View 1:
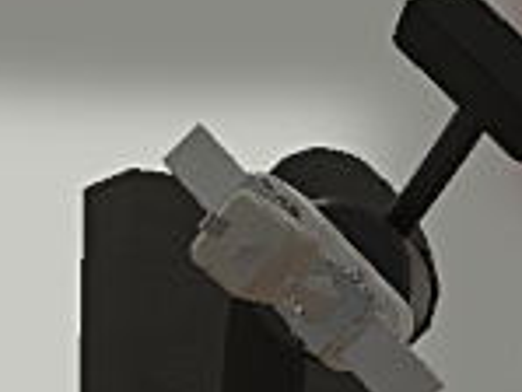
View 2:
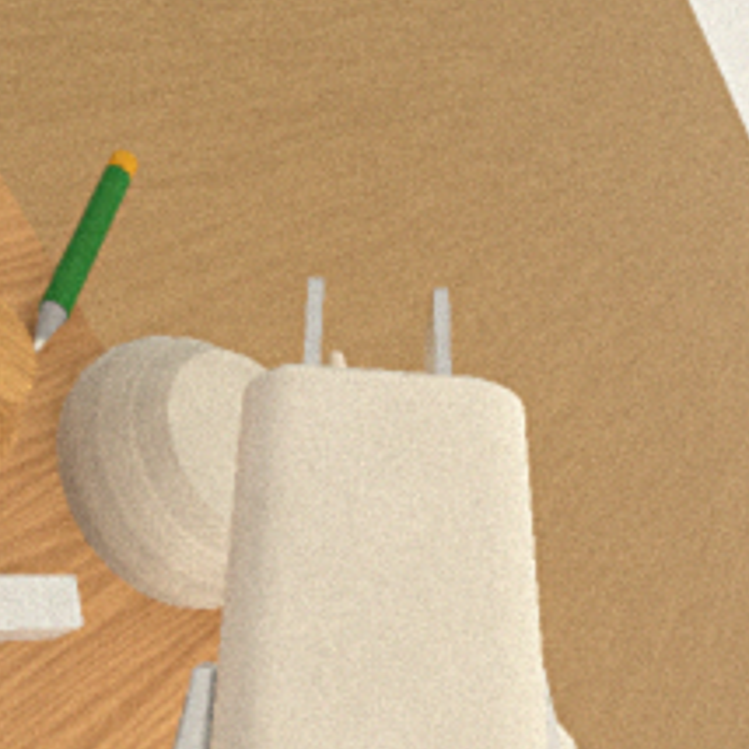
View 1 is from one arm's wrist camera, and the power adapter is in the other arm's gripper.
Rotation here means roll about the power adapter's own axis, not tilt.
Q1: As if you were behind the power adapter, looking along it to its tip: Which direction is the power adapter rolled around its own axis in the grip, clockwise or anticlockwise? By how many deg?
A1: clockwise, 7 degrees
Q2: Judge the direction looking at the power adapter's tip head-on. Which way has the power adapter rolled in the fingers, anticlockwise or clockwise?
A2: anticlockwise
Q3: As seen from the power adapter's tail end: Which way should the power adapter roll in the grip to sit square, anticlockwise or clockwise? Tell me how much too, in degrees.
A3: anticlockwise, 7 degrees
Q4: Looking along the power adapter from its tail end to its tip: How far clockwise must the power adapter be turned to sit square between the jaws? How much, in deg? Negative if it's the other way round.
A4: -7
